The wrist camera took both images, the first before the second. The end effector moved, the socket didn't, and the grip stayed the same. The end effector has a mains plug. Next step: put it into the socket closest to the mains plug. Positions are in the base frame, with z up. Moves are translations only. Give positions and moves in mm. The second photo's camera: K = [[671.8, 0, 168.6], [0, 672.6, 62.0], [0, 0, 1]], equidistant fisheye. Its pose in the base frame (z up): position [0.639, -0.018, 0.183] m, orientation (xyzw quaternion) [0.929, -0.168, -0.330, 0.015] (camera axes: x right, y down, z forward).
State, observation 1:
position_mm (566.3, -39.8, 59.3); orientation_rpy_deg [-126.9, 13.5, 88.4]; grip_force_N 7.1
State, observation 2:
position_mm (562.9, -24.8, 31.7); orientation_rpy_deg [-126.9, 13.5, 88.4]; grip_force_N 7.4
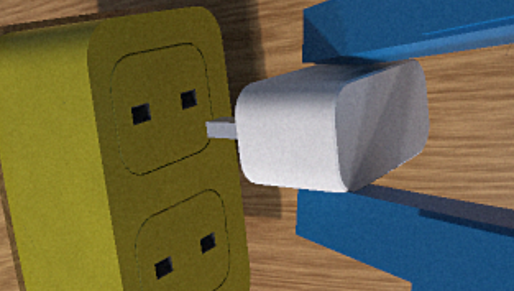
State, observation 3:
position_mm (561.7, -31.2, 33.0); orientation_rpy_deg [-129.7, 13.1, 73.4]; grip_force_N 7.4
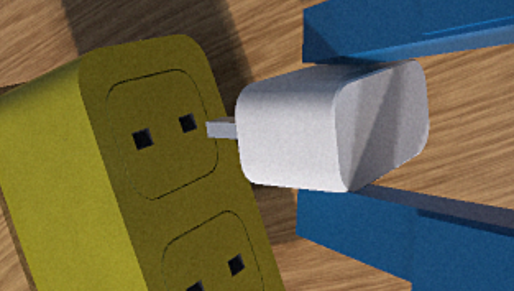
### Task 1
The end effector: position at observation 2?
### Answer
(562.9, -24.8, 31.7)
